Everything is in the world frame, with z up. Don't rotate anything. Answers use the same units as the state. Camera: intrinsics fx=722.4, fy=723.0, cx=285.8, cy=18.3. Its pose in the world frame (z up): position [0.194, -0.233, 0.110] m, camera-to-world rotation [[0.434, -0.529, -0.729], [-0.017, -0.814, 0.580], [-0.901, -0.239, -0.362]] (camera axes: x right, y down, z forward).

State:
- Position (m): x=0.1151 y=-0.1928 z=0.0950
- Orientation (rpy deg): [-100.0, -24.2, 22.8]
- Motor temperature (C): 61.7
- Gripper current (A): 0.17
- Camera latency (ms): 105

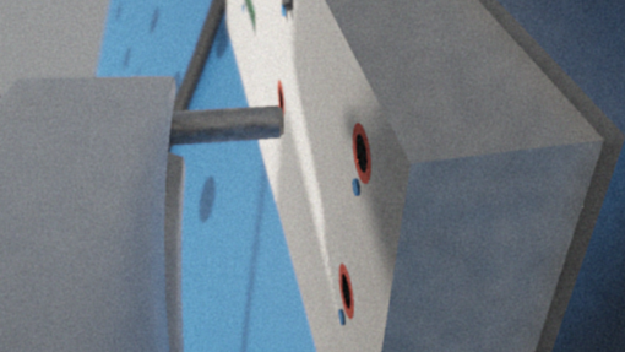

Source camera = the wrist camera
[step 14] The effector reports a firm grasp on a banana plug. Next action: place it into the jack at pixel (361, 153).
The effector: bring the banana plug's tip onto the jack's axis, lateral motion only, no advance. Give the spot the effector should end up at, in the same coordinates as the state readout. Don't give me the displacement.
x=0.1208 y=-0.2003 z=0.0957
